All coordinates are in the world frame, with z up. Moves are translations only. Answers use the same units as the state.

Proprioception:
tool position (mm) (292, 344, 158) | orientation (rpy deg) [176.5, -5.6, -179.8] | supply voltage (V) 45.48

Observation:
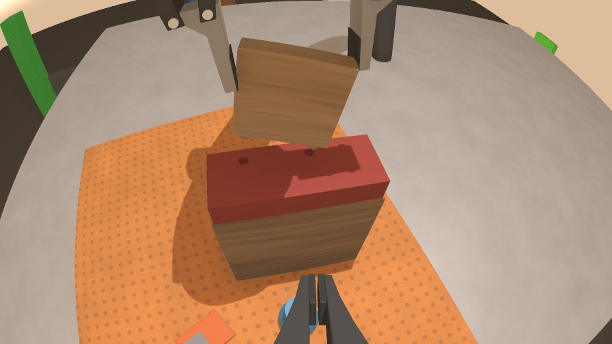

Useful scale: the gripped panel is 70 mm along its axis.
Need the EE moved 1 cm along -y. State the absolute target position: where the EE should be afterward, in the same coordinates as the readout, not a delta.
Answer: (292, 334, 158)
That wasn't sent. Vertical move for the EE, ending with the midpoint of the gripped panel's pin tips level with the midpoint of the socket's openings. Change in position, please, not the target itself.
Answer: (0, 0, -13)
